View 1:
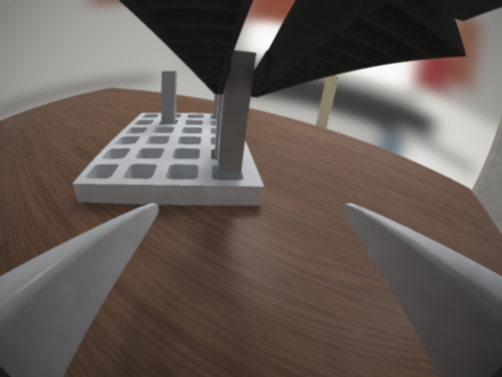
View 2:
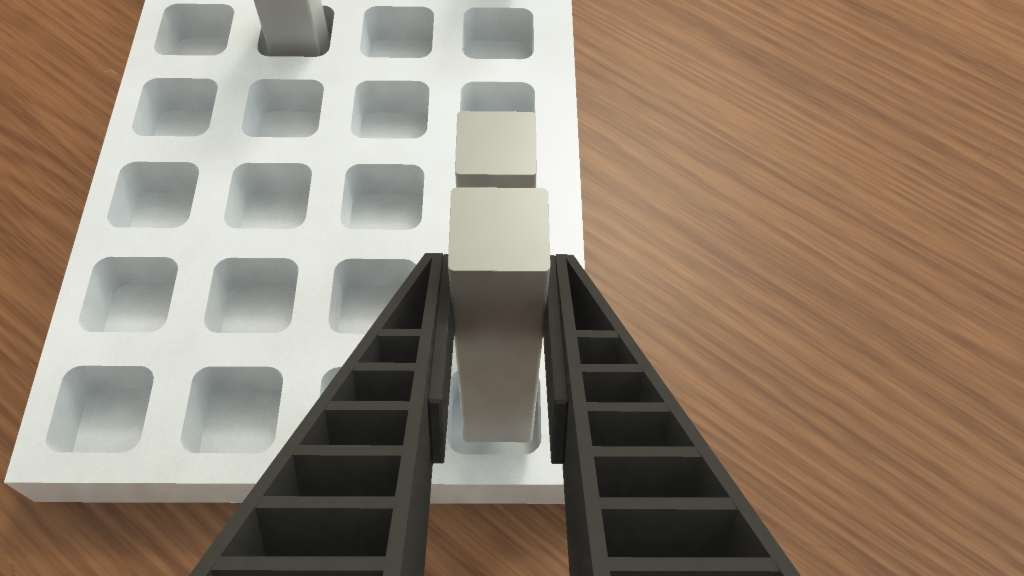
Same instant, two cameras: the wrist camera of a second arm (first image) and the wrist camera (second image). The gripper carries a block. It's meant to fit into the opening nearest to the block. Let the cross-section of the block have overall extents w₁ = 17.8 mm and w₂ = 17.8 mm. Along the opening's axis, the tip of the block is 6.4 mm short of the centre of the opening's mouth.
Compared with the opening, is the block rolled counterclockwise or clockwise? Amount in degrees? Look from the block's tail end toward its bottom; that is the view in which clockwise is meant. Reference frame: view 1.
0.0°
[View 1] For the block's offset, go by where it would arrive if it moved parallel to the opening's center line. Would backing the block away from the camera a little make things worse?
No
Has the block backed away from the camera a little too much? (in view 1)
No
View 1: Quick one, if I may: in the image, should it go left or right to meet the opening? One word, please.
left
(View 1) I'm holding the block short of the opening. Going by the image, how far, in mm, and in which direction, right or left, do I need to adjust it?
1.2 mm, left
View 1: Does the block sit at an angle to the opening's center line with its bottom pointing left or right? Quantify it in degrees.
0.0°
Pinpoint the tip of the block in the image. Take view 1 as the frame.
(228, 166)
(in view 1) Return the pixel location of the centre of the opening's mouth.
(226, 172)
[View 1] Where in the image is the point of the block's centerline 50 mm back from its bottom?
(235, 102)
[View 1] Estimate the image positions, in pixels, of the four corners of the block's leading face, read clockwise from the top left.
(216, 161), (238, 161), (241, 172), (217, 171)
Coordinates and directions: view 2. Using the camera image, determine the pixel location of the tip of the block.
(498, 409)
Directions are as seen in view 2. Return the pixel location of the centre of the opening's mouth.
(494, 410)
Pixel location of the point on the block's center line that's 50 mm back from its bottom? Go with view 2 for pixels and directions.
(498, 321)
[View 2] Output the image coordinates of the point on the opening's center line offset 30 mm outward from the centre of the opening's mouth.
(494, 363)
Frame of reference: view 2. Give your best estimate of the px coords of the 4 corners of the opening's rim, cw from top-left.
(450, 367), (540, 368), (541, 454), (447, 454)
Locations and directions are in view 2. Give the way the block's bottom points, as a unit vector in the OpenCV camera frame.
[-0.02, 0.50, 0.87]
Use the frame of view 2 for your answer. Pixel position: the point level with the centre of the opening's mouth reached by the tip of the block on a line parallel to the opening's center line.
(498, 418)
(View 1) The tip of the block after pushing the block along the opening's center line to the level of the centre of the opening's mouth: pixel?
(228, 173)
